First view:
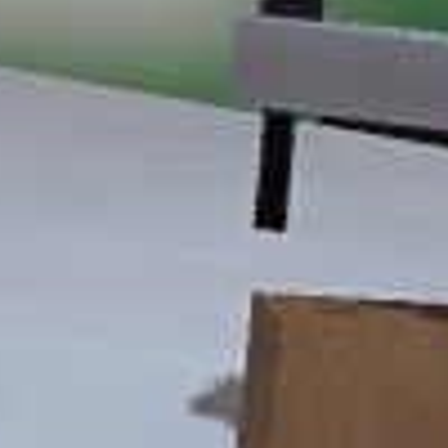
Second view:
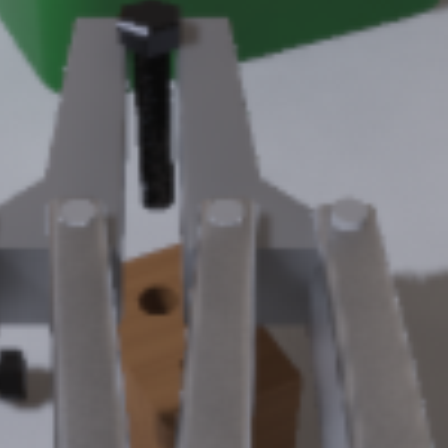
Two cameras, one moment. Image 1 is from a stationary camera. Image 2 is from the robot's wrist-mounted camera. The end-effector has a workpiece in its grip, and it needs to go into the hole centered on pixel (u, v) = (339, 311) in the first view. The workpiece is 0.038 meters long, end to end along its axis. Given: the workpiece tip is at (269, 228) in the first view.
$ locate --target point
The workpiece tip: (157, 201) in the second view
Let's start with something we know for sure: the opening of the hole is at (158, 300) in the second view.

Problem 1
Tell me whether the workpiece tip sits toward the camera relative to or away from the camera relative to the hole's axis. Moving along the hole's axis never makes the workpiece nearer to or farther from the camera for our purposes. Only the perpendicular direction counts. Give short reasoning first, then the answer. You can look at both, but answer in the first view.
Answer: The first view: tip at (269, 228), hole at (339, 311)
The second view: tip at (157, 201), hole at (158, 300)
Let g be the gap along the axis, d the offset away from the first view's camera, and s the offset to the right in the first view
s ≈ -12.3 mm
In the first view it looks 11.8 mm out along the axis: 0.98 g + 0.18 d = 11.8
In the second view it looks 0.2 mm across the axis (right is positive): 0.98 d + 0.2 s = 0.2
Solving: g = 11.5 mm, d = 2.7 mm
Answer: away
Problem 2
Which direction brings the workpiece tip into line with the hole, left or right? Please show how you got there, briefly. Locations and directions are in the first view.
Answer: Tip at (269, 228), hole at (339, 311)
Gap along the axis ≈ 11.6 mm
Pushed straight in, it lands at (262, 300)
Its miss has a component of 77.7 px left
Scale that way ≈ 6.31 px/mm
Offset = 77.7 / 6.31 = 12.3 mm
Answer: right
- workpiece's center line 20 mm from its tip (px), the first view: (281, 103)
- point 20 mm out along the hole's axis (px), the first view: (352, 186)
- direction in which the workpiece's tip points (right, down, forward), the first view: [-0.10, 0.99, 0.11]
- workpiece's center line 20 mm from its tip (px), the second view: (153, 106)
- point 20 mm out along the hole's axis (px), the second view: (156, 212)
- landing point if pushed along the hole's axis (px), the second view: (158, 250)
